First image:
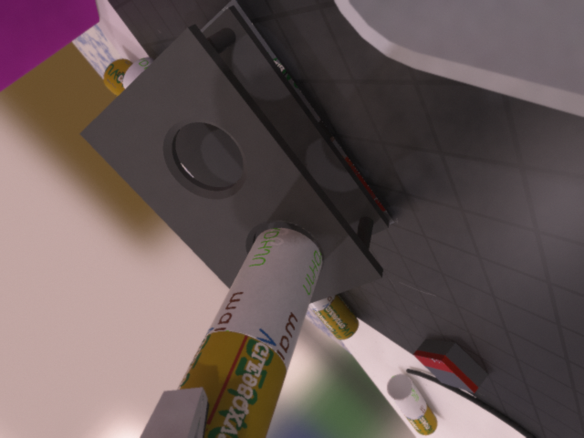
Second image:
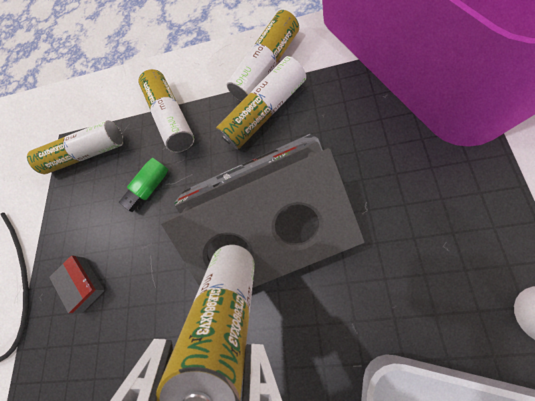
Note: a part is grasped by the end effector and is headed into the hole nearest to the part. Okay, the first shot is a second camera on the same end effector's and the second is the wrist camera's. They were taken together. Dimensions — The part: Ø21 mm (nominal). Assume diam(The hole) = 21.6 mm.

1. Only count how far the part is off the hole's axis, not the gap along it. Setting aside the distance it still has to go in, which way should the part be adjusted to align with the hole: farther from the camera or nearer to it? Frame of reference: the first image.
Farther

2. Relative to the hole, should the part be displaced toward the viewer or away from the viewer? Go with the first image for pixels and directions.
Away from the viewer

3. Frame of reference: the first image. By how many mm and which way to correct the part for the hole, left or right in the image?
1.2 mm left

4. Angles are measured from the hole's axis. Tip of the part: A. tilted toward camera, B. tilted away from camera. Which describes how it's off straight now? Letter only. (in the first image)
A

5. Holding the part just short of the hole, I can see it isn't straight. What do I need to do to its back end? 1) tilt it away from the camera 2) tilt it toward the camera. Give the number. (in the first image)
2
